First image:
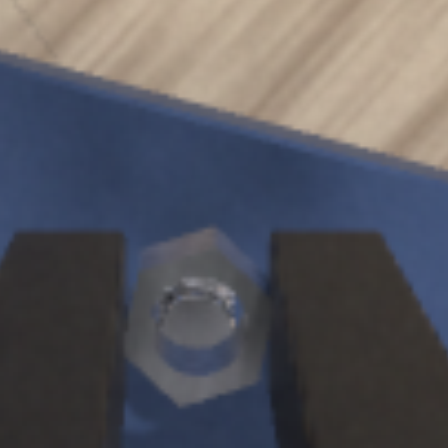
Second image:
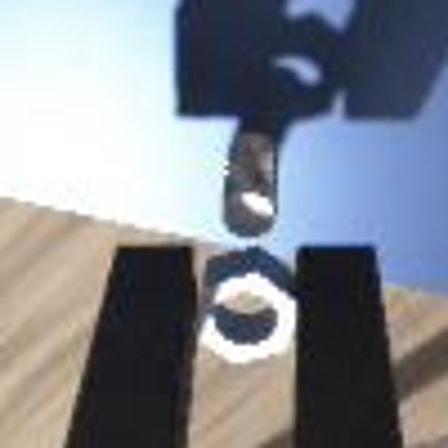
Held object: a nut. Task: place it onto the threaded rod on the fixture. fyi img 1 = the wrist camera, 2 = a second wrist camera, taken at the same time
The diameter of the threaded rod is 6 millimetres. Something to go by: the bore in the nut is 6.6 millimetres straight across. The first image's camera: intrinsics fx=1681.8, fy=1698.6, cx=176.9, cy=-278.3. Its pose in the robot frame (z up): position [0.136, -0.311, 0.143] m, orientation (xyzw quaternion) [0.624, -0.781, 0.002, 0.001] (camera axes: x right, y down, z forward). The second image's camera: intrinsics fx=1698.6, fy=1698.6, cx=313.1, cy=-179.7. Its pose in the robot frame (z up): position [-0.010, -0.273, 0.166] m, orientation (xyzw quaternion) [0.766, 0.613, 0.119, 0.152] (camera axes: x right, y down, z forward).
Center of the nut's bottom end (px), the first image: [197, 301]
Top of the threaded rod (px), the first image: [196, 334]
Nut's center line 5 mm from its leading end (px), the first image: [198, 326]
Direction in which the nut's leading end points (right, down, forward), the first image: [0.00, 0.00, 1.00]
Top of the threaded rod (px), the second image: [248, 216]
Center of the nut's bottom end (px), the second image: [247, 286]
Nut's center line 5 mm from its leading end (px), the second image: [245, 318]
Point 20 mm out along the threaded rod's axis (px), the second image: [240, 344]
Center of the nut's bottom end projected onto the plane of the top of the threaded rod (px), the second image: [249, 251]
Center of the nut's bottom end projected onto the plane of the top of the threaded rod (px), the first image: [196, 274]
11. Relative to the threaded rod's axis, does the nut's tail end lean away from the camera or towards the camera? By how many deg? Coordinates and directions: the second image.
Towards, 0.1 deg
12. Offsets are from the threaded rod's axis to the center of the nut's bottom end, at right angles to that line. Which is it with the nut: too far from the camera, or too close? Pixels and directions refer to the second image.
Too far from the camera, 4.4 mm.
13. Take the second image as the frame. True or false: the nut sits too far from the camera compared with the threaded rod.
True
